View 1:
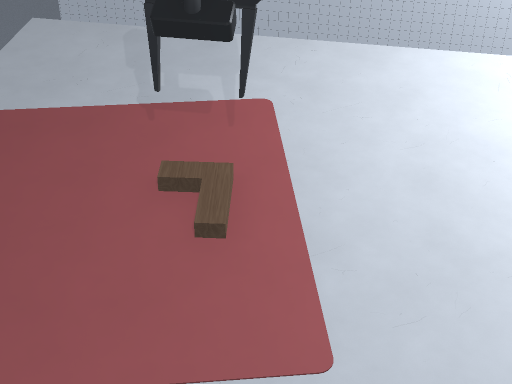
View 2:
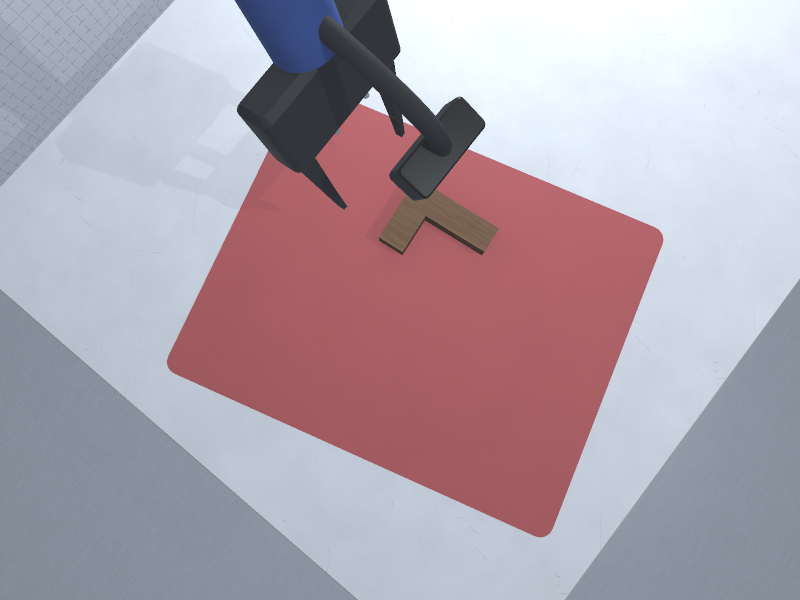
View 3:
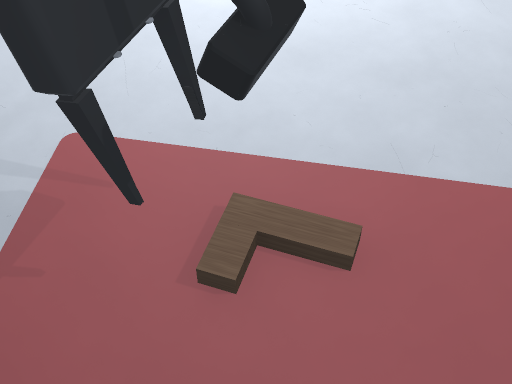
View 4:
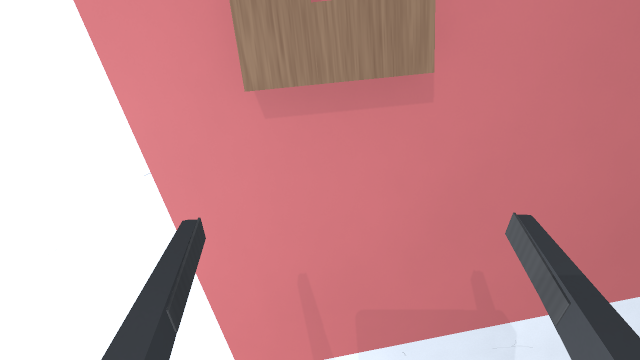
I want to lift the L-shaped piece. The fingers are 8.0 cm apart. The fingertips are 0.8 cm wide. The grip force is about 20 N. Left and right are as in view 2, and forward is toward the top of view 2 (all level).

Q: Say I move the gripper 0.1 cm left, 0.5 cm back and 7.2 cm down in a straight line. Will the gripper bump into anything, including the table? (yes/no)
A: no
